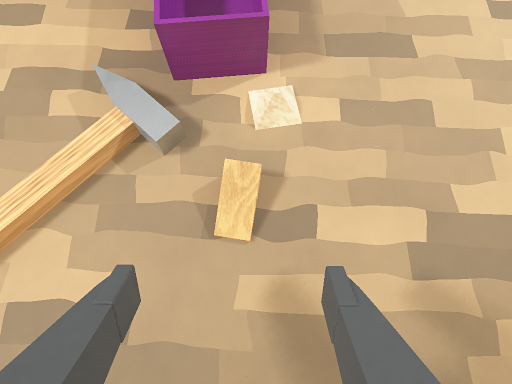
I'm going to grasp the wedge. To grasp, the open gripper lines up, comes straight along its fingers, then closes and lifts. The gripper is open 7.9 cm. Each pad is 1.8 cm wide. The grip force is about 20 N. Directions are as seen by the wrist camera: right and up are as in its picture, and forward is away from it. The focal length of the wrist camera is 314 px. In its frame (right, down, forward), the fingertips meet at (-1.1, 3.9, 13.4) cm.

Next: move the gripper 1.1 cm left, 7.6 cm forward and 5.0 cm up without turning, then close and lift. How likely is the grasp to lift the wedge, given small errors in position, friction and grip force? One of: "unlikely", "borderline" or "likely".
borderline

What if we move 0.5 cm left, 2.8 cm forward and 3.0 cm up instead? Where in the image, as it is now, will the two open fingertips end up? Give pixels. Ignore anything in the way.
(148, 208) and (301, 209)

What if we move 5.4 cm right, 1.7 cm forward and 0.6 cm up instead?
(262, 260) and (427, 262)

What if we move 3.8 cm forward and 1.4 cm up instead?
(164, 238) and (308, 239)
